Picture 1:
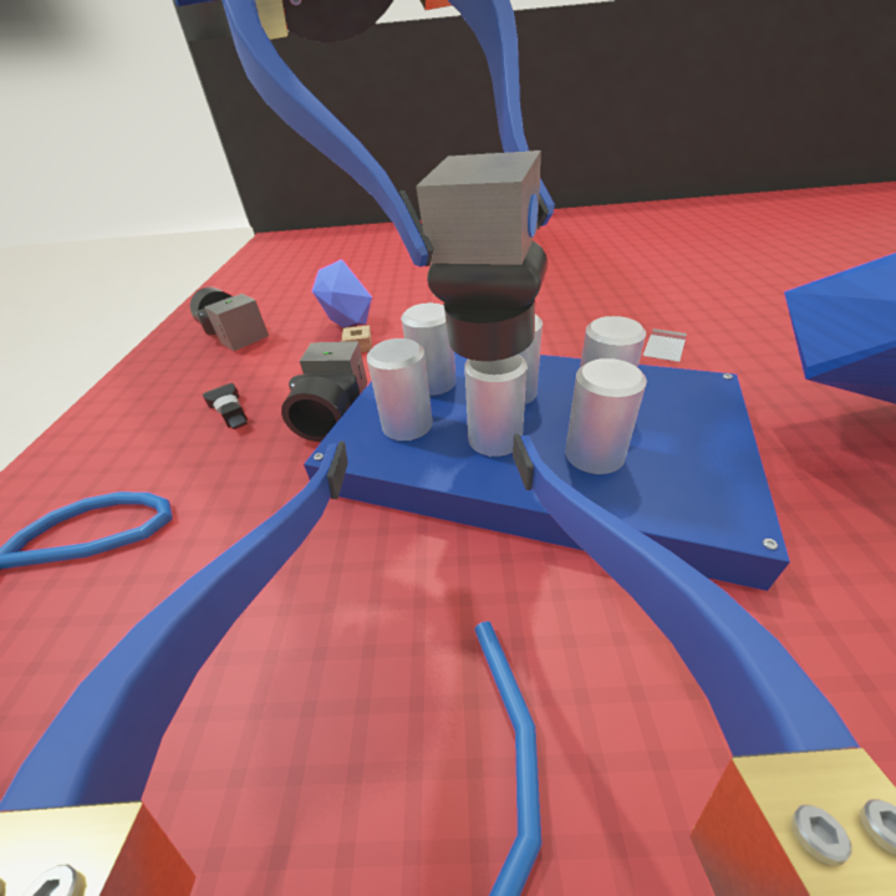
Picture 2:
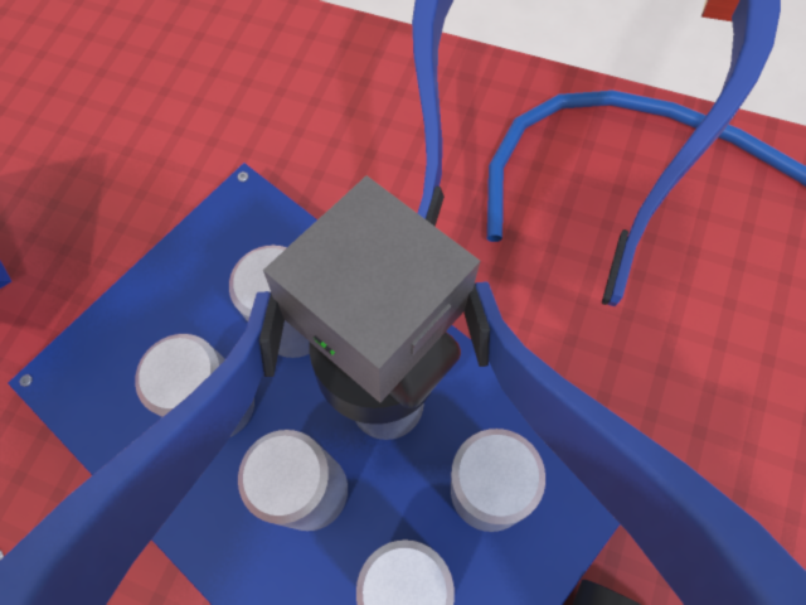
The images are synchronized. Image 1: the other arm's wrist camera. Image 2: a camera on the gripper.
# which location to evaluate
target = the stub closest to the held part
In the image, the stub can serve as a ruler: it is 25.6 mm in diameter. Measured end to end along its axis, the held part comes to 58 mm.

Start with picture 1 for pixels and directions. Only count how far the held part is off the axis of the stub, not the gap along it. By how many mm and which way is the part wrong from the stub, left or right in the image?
1.8 mm left
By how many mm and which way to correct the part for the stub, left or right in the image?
1.8 mm right
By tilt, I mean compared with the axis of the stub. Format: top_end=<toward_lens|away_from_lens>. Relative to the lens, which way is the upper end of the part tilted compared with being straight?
top_end=toward_lens
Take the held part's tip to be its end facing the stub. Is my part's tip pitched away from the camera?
Yes.
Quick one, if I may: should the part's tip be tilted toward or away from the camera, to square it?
Toward
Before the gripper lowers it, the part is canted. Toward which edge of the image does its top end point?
Left
